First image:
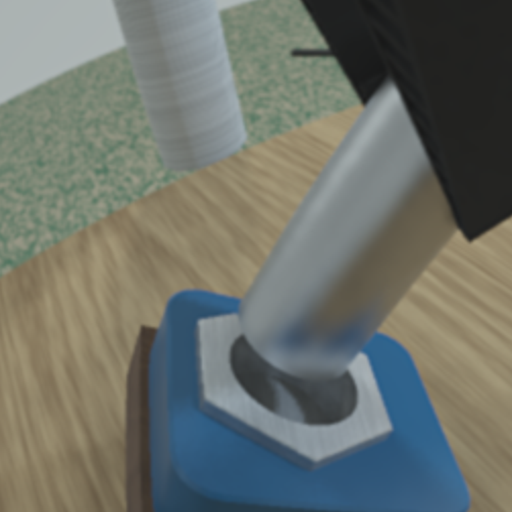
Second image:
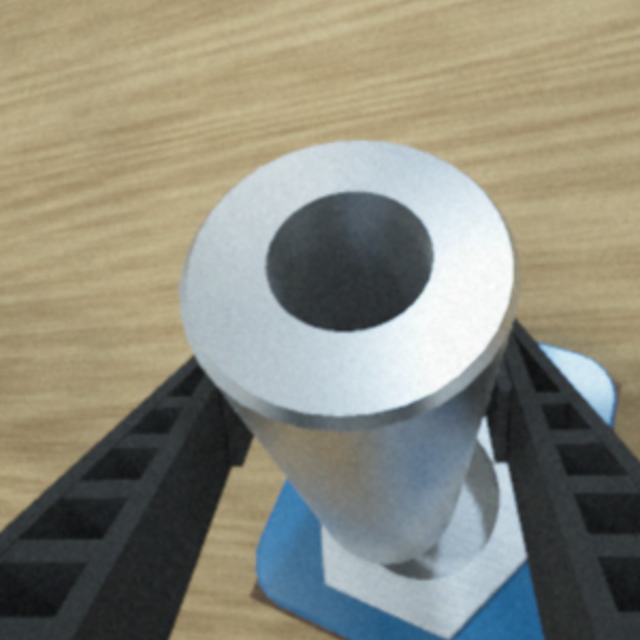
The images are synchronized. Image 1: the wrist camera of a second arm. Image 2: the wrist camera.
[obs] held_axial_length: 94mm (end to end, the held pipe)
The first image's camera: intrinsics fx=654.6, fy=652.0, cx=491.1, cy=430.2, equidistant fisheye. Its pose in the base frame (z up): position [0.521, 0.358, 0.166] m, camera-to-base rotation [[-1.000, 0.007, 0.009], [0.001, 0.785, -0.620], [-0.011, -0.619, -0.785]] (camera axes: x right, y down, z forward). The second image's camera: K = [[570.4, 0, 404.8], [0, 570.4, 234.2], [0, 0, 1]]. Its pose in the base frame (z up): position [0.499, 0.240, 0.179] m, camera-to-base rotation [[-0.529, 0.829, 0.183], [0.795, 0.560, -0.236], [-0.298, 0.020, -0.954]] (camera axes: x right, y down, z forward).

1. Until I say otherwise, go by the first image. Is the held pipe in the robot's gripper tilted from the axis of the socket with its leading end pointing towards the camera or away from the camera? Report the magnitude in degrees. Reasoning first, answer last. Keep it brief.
If it were straight, the held pipe would be seen about 57° from end-on
It's seen about 54° from end-on
Its back end leans 57 - 54 = 3° towards the camera, so its leading end points away from the camera
Answer: Away, 3 degrees

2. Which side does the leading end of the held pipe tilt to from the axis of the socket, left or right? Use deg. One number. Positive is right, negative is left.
-5

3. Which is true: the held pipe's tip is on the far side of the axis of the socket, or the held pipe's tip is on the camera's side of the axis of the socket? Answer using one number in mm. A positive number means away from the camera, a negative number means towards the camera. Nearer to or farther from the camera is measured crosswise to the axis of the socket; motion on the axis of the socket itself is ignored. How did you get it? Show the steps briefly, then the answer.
Leading end at (296, 332), socket at (295, 373)
Gap along the axis ≈ 7.6 mm
Pushed straight in, it lands at (285, 353)
Its miss has a component of 13.2 px away from the camera
Scale that way ≈ 2.22 px/mm
Offset = 13.2 / 2.22 = 5.9 mm
Answer: 5.9

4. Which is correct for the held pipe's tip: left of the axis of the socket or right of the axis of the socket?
Left

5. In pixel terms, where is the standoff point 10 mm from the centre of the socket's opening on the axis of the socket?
(310, 344)

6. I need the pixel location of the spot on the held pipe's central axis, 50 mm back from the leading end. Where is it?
(403, 180)

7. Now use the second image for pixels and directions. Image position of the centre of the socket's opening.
(423, 491)

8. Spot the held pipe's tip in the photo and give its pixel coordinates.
(387, 481)

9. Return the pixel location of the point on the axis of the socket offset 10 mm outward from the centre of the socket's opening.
(419, 483)

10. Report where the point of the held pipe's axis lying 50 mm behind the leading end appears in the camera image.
(375, 409)

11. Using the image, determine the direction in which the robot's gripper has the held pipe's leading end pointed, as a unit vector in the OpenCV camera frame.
[0.01, 0.58, 0.81]

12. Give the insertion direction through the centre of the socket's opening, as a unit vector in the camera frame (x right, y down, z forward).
[0.12, 0.56, 0.82]

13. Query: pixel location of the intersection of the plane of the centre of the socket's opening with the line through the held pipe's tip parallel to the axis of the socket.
(391, 488)

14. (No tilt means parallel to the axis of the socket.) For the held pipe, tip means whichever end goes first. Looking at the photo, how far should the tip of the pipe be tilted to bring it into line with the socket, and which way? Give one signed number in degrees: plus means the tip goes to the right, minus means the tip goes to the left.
6°

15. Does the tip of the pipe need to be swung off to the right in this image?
Yes.
